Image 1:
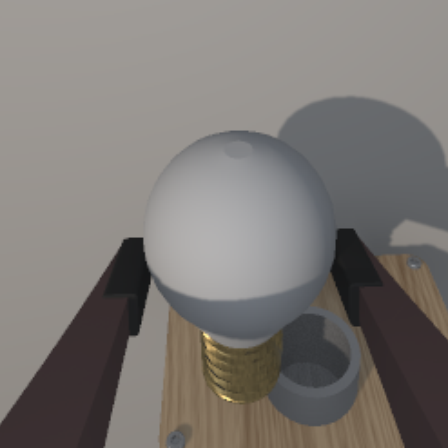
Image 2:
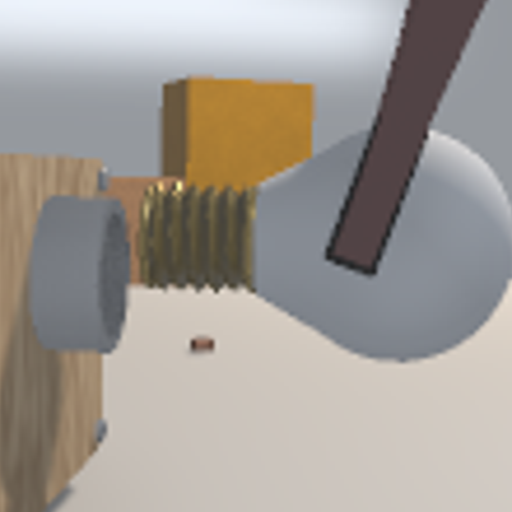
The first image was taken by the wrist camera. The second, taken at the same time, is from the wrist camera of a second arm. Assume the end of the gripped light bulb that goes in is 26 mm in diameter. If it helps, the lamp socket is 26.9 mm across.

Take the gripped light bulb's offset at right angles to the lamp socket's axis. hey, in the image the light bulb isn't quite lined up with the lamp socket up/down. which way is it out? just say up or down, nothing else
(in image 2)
up

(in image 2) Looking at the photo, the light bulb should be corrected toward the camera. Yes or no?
Yes

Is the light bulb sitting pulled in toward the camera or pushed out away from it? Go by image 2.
Pushed out away from the camera, 23.0 mm.

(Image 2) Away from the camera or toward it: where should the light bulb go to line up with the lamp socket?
Toward it
